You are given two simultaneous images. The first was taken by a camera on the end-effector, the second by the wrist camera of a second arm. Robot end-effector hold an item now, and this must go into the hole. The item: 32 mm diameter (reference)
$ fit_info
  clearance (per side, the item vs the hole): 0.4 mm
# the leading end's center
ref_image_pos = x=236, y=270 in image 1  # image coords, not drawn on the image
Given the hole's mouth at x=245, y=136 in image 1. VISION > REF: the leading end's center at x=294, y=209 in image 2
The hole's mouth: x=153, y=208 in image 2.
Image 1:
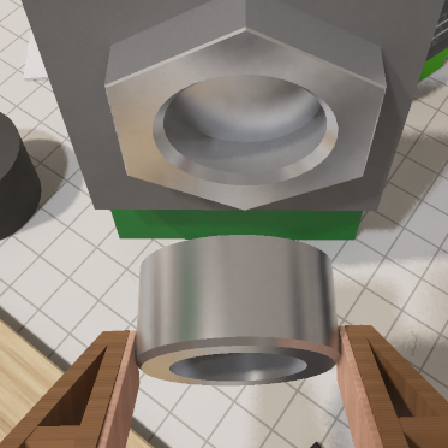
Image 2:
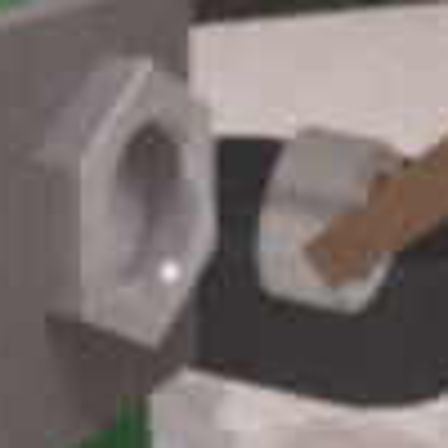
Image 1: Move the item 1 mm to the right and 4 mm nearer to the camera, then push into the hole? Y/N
No. That move goes the wrong way. Tilt the item's back end 6.1° nearer to the camera, pivoting on its leading end. Shift the item 1 mm to the right and 4 mm further from the camera. Then slide it straight in.
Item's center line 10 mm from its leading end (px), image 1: x=237, y=331
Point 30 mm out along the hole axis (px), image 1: x=244, y=276
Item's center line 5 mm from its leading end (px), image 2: x=319, y=215
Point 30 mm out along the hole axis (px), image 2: x=293, y=227
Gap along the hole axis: 31 mm
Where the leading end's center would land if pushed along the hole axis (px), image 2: x=149, y=189
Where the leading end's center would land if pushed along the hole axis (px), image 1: x=238, y=123
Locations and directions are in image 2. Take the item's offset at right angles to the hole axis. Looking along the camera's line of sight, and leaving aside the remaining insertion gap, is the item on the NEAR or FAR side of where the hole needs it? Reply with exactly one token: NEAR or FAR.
NEAR
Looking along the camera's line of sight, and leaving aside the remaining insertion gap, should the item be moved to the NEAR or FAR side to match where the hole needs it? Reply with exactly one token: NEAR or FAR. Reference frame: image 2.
FAR
